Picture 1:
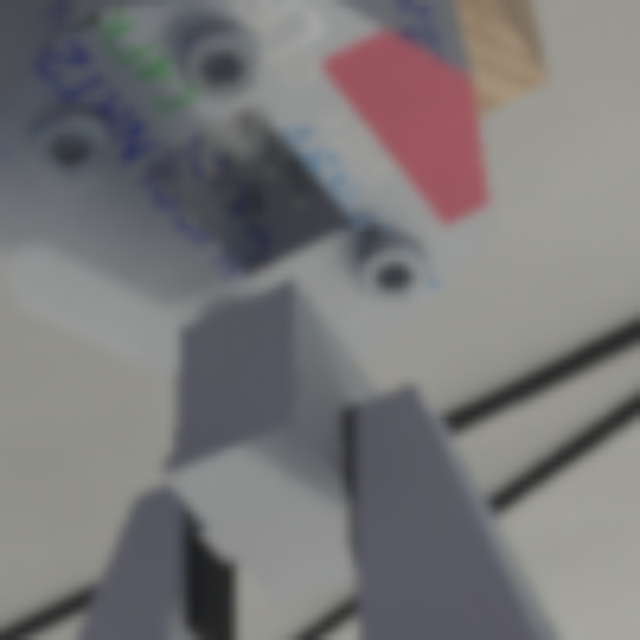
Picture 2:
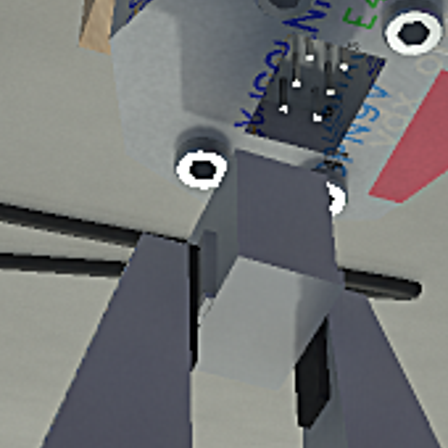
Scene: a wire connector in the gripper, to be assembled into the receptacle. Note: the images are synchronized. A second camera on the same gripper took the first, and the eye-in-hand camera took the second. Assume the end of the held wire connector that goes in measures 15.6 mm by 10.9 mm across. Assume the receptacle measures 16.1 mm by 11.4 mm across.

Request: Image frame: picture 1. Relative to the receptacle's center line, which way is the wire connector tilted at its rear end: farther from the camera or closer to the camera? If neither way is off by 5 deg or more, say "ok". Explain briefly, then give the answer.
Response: Leading end at [282, 360]
10 mm back along its center line: [284, 449]
If it were straight, that would be at [288, 453]
The difference has a component of 3.8 px closer to the camera
At about 8.4 px/mm, that's 3.8 / 8.4 = 0.5 mm
Its rear end leans asin(0.5 / 10) = 3° that way, so its leading end points farther from the camera
Answer: ok

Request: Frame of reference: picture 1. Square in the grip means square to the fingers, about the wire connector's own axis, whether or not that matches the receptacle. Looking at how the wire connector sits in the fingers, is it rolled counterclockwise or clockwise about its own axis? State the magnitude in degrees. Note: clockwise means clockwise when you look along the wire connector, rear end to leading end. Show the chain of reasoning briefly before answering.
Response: Across its leading end, its midline runs from [227, 384] to [339, 336]
Square in the fingers, that would run from [227, 384] to [339, 336]
So it's rolled about 0°
Answer: 0 deg

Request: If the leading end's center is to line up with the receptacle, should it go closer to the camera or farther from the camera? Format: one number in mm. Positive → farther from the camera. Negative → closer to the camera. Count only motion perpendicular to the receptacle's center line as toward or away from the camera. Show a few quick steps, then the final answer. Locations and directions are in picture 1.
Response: Picture 1: leading end at [282, 360], receptacle at [251, 193]
Picture 2: leading end at [255, 208], receptacle at [314, 96]
Let g be the gap along the axis, d the offset away from picture 1's camera, and s the offset to the right in picture 1
s ≈ 2.0 mm
In picture 1 it looks 14.2 mm out along the axis: 0.66 g + 0.75 d - 0.01 s = 14.2
In picture 2 it looks -7.5 mm across the axis (right is positive): -0.81 d + 0.58 s = -7.5
Solving: g = 9.4 mm, d = 10.7 mm
Answer: -10.7

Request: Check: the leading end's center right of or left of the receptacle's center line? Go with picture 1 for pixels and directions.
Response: Right

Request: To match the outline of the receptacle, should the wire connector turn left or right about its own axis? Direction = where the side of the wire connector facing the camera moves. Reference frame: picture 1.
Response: Left
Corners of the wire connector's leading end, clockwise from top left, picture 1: [180, 325], [293, 275], [382, 394], [273, 440]
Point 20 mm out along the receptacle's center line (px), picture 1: [258, 366]
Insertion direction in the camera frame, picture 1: [-0.03, -0.56, 0.83]
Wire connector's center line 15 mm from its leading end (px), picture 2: [258, 312]
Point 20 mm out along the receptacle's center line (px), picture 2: [322, 228]
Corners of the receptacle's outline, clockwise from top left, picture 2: [292, 32], [387, 59], [334, 156], [244, 132]
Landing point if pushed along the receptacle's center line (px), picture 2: [254, 148]
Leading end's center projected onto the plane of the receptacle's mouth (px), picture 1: [278, 281]

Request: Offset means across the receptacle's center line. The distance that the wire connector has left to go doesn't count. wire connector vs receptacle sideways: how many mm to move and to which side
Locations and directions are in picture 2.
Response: 7.2 mm, right

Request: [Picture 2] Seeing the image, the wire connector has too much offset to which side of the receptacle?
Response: The left
